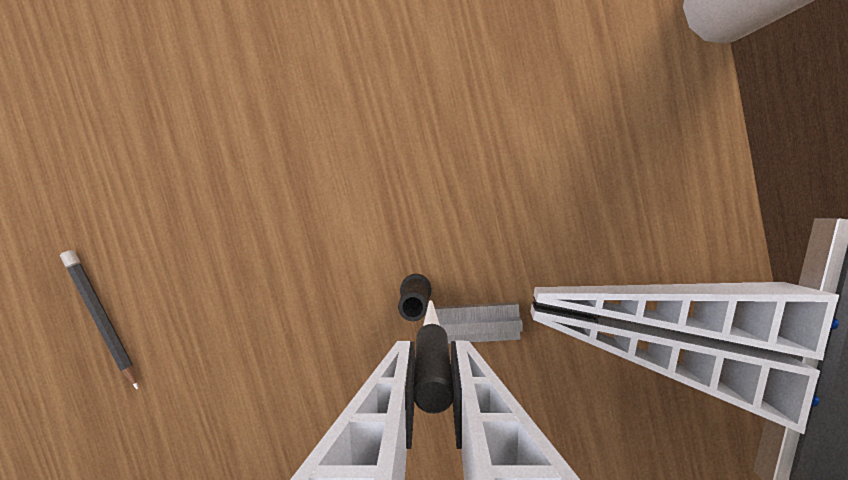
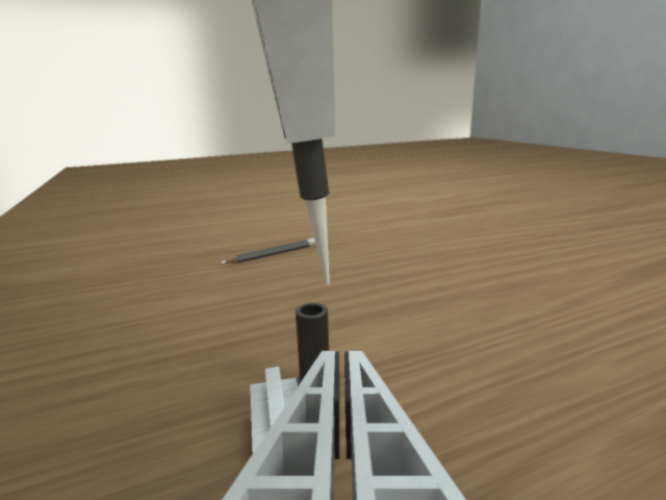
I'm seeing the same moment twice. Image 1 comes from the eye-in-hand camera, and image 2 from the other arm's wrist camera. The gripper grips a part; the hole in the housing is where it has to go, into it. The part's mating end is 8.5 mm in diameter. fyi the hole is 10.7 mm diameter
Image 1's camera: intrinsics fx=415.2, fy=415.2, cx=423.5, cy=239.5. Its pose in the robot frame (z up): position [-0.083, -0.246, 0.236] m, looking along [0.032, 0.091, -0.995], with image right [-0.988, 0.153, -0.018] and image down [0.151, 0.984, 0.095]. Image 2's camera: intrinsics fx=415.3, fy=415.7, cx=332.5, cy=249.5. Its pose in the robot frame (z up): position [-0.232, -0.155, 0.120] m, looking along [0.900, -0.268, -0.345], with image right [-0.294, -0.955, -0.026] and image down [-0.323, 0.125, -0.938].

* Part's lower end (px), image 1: [430, 302]
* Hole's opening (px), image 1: [412, 307]
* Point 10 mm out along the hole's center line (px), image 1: [411, 312]
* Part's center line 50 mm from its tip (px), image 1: [432, 350]
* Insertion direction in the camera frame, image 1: [0.02, -0.09, 1.00]
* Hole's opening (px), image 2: [311, 309]
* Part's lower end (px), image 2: [327, 283]
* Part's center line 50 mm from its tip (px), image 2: [310, 168]
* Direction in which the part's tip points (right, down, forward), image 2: [0.13, 0.92, 0.37]
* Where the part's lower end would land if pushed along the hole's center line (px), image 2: [328, 318]
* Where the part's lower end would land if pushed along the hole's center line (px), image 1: [430, 294]
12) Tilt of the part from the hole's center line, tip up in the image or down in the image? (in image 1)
Up
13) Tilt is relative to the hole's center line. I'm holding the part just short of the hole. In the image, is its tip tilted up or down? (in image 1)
Up
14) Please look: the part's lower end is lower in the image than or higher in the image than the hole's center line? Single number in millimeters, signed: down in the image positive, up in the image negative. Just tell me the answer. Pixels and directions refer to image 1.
-6.8
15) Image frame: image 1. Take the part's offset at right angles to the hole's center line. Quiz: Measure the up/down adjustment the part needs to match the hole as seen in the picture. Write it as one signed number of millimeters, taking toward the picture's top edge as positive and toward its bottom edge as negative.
-6.8 mm
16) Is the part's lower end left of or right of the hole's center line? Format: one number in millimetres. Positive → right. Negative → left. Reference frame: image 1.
+9.2
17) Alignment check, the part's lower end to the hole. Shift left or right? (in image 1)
Left
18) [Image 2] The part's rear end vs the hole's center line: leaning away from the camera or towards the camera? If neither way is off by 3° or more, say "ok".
ok
